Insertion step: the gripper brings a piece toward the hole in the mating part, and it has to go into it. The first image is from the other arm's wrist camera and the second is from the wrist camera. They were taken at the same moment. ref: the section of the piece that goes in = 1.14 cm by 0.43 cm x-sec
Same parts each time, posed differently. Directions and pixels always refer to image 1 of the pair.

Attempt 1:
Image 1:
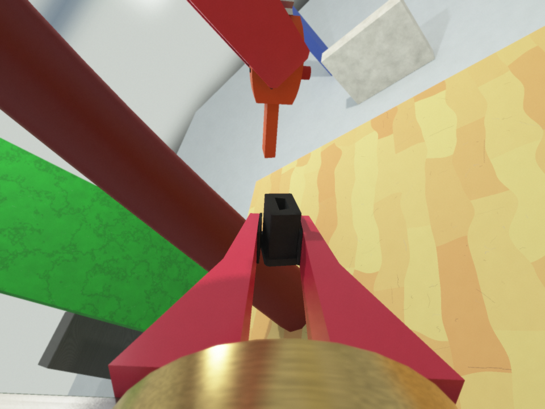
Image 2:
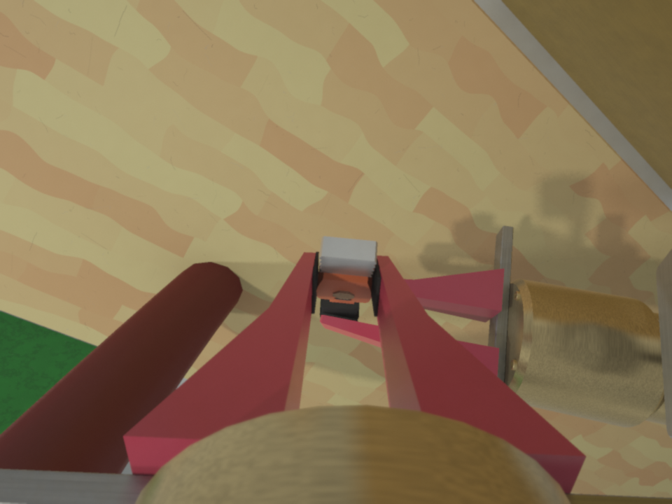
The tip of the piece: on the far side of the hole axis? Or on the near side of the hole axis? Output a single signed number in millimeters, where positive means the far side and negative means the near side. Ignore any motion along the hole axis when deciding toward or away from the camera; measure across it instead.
-1.5

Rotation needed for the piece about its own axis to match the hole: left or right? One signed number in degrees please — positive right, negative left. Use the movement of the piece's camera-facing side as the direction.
3
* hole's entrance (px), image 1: [282, 203]
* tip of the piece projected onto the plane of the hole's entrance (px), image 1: [265, 203]

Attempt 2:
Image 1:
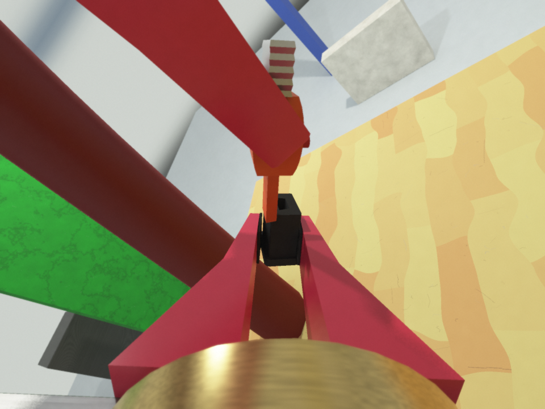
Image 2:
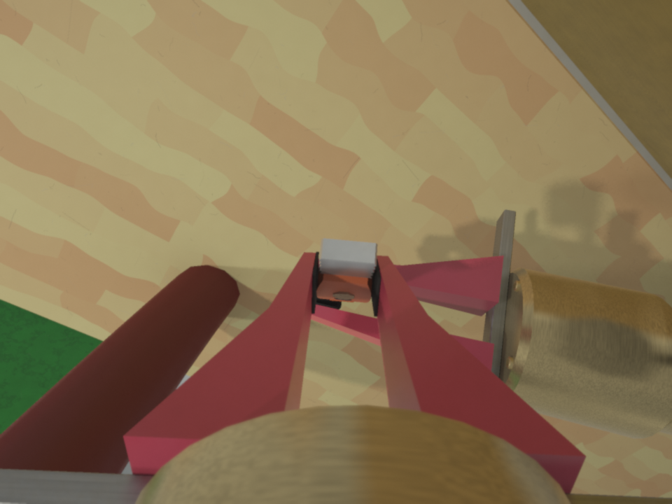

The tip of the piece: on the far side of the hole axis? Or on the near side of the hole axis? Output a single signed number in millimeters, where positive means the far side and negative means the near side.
-12.5

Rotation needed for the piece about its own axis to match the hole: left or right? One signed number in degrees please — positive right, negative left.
1
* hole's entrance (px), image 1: [282, 203]
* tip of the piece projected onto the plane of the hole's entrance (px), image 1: [269, 216]

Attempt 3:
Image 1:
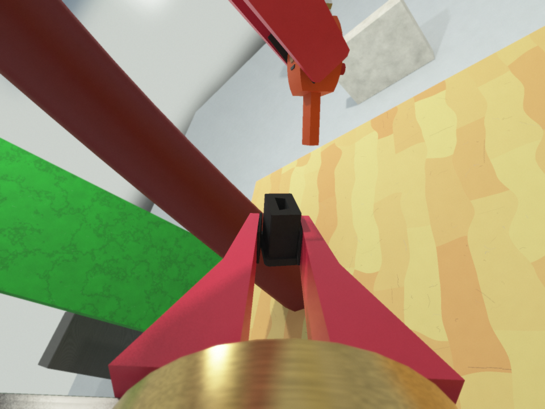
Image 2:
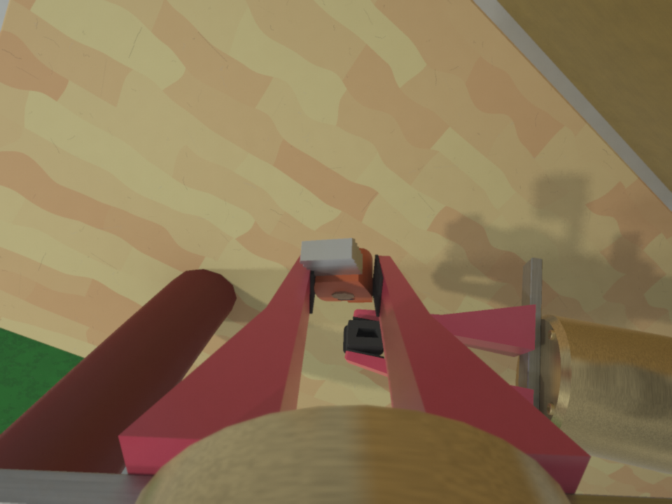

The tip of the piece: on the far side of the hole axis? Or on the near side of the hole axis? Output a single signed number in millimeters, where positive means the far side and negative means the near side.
8.5

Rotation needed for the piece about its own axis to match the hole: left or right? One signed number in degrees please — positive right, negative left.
0
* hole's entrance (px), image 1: [282, 203]
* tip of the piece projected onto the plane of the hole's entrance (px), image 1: [303, 197]

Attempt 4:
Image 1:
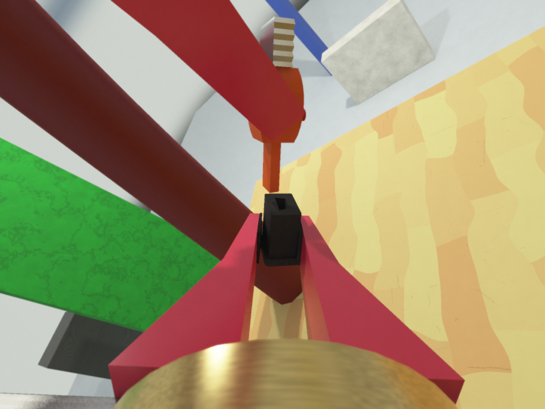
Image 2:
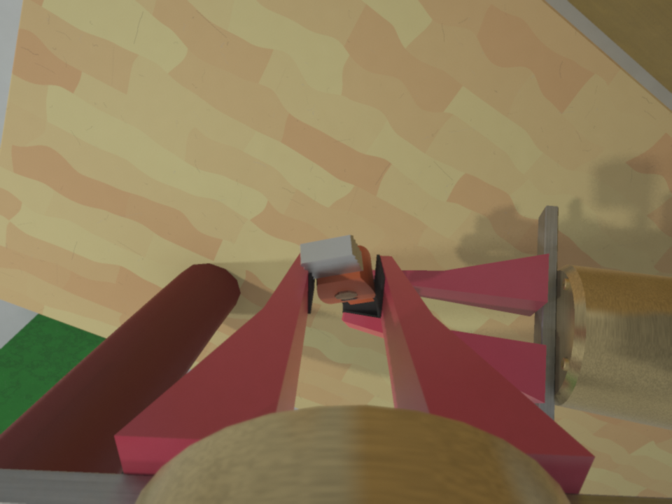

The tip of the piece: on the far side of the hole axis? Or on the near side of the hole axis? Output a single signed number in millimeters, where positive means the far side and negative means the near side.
-1.1

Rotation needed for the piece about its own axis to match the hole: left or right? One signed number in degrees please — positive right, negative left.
-7
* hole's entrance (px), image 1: [282, 203]
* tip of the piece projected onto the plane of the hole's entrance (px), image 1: [269, 203]

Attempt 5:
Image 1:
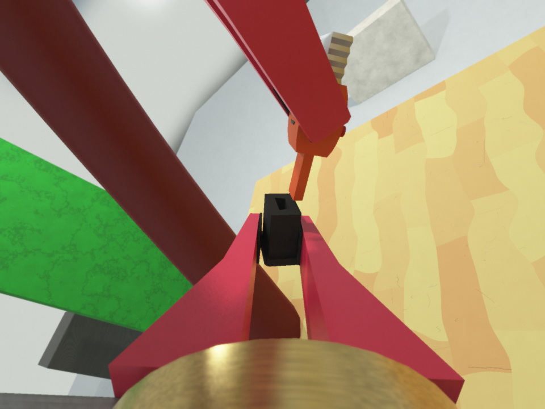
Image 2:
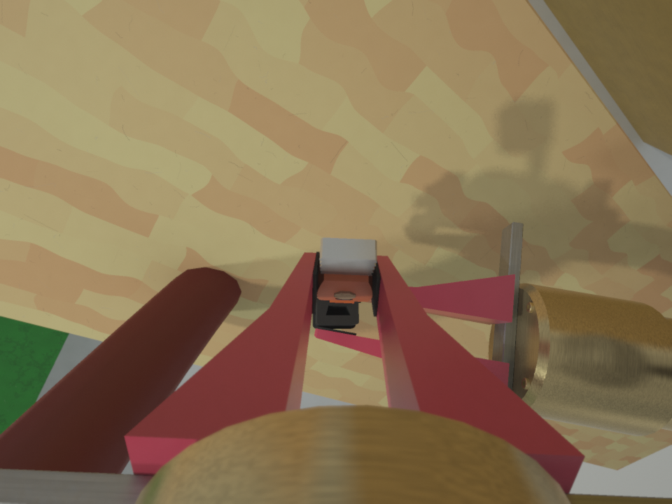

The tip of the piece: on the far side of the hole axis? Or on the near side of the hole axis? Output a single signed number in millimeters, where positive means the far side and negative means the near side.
-0.1

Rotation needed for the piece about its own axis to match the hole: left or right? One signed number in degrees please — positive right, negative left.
3
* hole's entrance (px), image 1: [282, 203]
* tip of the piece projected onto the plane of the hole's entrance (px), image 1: [294, 204]
